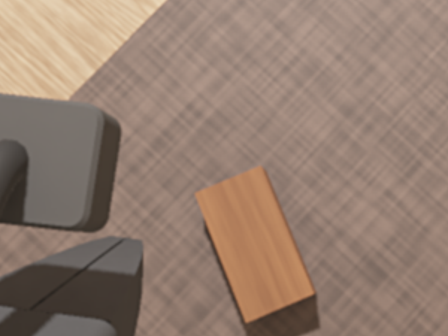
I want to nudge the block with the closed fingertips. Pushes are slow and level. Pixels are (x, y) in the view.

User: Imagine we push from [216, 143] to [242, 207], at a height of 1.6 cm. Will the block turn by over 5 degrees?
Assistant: No
